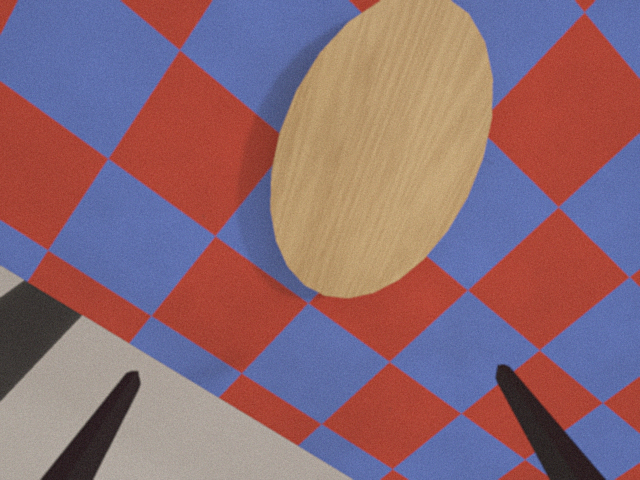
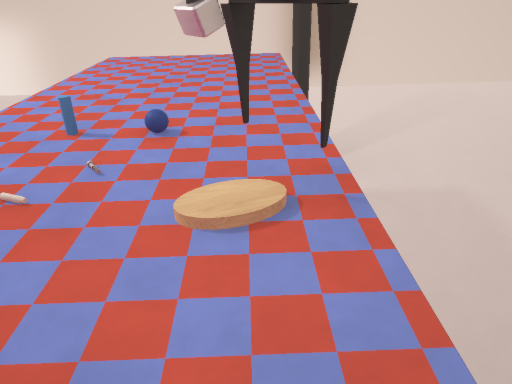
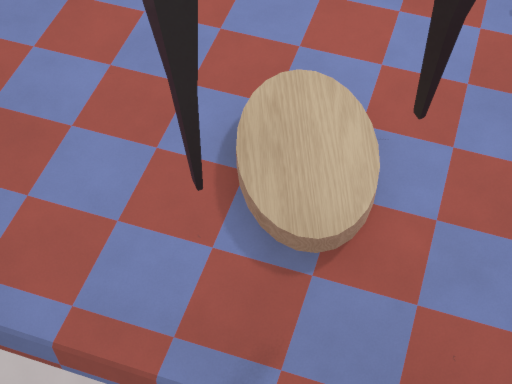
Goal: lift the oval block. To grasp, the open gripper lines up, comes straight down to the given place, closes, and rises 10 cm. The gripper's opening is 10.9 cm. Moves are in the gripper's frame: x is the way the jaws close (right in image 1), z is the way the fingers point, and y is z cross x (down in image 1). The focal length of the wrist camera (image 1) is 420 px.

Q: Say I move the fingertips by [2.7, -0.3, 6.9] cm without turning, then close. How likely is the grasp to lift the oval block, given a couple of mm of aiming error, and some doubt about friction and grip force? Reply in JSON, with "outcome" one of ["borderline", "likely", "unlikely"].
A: {"outcome": "unlikely"}

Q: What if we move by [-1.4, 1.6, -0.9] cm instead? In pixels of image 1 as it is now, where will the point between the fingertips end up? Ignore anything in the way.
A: [274, 436]
